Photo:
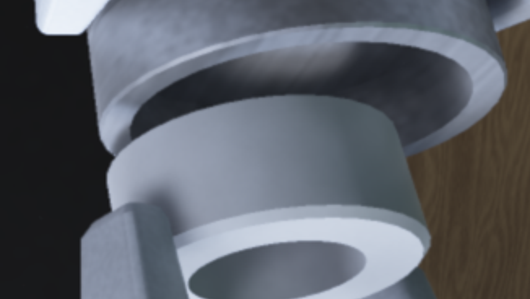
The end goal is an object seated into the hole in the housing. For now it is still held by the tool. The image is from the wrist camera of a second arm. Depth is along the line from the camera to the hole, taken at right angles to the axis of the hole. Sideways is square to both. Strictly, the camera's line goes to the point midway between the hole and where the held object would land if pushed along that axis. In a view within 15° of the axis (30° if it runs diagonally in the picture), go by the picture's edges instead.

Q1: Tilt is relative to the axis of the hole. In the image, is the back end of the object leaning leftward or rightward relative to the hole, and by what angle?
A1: Rightward, 3°

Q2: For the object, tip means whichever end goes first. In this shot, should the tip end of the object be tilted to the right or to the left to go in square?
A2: It should be tilted to the right.

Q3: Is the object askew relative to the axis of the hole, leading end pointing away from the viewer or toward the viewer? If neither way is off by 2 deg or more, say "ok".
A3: Away

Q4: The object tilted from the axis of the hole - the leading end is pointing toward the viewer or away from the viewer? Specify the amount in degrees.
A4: Away, 3 deg

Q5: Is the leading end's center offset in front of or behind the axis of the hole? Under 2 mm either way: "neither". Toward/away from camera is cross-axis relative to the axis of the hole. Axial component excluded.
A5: Behind

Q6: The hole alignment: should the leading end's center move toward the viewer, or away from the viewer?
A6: Toward

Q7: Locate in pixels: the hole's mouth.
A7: (295, 116)

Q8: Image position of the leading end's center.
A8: (248, 163)

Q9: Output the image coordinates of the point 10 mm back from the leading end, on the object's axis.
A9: (266, 238)

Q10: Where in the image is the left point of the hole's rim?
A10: (131, 139)

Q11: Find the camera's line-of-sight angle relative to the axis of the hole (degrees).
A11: 67 deg

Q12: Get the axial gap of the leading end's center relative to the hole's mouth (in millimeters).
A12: 3 mm

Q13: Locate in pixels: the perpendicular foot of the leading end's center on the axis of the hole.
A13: (299, 136)

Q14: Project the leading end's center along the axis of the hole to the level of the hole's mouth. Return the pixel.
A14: (245, 144)
